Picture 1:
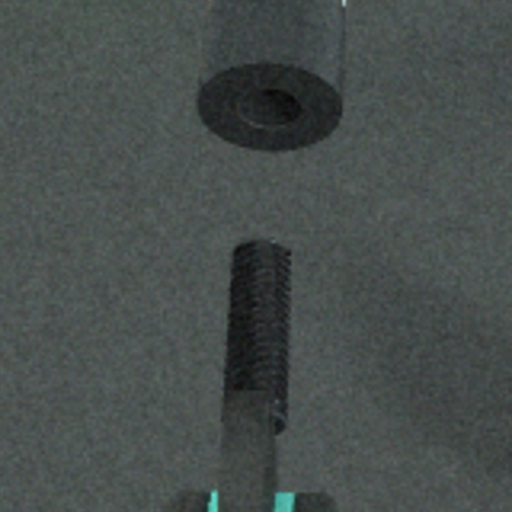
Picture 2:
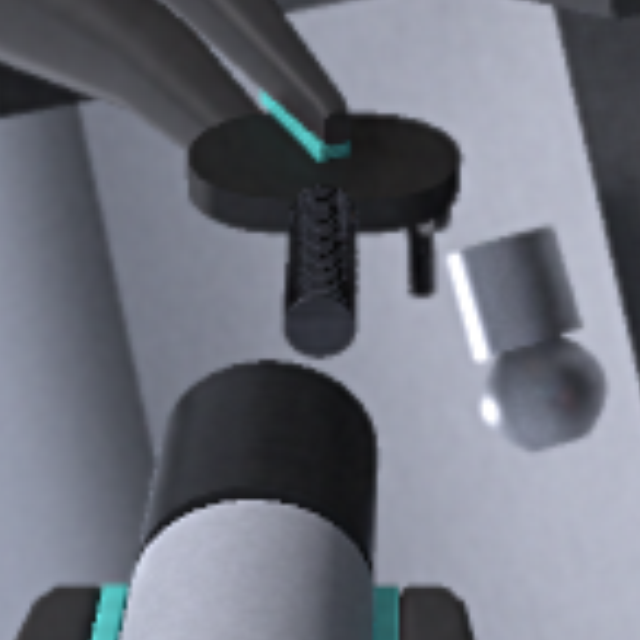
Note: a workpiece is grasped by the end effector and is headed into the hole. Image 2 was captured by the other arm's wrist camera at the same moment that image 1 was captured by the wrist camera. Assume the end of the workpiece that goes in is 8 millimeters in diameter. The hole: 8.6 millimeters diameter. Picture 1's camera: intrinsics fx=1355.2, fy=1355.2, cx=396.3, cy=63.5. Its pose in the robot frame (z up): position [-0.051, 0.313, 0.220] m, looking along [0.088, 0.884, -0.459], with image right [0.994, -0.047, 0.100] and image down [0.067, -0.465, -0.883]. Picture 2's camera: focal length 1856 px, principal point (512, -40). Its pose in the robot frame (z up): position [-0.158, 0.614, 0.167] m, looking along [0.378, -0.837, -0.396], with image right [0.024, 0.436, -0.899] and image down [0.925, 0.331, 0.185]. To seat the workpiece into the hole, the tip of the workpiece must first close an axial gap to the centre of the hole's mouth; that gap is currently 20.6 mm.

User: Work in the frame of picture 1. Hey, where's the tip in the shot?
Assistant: (262, 252)
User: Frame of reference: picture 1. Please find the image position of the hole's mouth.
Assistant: (269, 109)
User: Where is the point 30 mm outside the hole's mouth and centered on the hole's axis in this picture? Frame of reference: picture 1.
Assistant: (256, 302)
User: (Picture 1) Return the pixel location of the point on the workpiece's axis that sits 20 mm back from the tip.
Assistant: (255, 393)
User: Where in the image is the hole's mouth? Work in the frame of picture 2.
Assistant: (269, 451)
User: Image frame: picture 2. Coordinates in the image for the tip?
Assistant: (319, 327)
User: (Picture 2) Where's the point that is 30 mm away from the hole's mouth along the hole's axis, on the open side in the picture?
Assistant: (289, 278)
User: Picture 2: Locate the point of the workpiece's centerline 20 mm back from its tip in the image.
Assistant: (323, 232)
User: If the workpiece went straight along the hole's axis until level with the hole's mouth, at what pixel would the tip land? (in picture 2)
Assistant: (309, 452)
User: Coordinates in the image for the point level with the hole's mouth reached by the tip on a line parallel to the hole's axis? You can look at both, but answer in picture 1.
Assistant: (270, 125)
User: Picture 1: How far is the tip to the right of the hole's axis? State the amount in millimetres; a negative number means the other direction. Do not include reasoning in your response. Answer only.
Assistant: 0.3
